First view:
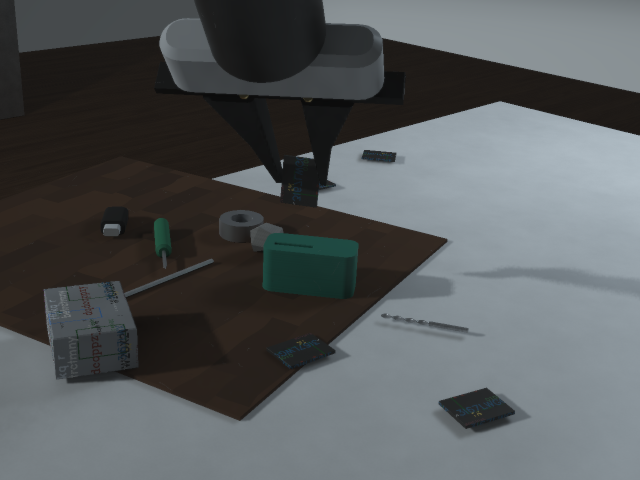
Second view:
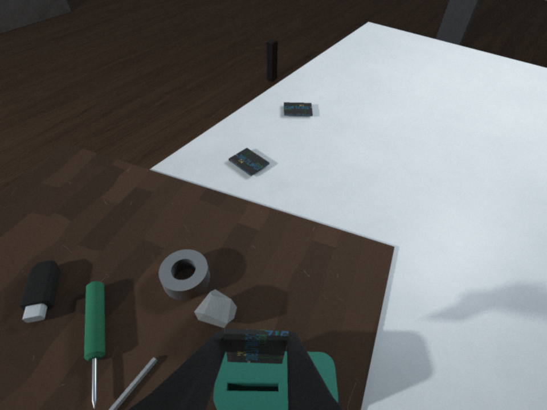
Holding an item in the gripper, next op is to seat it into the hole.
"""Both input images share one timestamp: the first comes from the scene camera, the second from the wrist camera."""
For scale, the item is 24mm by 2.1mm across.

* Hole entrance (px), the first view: [293, 244]
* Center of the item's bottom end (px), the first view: [298, 204]
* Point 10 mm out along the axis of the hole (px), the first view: [294, 230]
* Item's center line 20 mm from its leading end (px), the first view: [301, 175]
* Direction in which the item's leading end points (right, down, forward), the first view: [-0.09, 0.91, 0.41]
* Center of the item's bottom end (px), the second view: [255, 360]
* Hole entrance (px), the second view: [252, 386]
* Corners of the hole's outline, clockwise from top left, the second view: [227, 382], [278, 383], [278, 391], [226, 390]
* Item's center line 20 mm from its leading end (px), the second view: [255, 344]
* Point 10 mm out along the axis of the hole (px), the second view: [252, 381]
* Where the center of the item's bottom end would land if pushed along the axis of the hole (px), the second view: [256, 378]
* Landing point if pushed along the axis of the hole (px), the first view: [296, 242]

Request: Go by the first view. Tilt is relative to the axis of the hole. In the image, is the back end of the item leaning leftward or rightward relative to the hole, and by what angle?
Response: Rightward, 3°

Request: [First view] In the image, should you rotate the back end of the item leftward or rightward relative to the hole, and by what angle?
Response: Leftward, 3°

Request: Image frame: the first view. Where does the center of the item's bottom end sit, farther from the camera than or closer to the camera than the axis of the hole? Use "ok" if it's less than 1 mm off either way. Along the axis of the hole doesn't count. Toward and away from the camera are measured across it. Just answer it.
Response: Farther

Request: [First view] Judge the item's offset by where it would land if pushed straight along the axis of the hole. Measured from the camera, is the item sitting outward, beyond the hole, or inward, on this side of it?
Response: Outward

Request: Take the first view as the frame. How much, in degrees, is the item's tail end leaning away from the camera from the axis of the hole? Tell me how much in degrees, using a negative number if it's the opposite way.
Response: -1

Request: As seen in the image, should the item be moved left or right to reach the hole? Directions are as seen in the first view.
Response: Left

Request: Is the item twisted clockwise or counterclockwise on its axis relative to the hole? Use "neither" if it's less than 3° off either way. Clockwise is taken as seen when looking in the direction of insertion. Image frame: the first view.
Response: neither

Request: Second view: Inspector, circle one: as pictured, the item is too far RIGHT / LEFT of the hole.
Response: Right
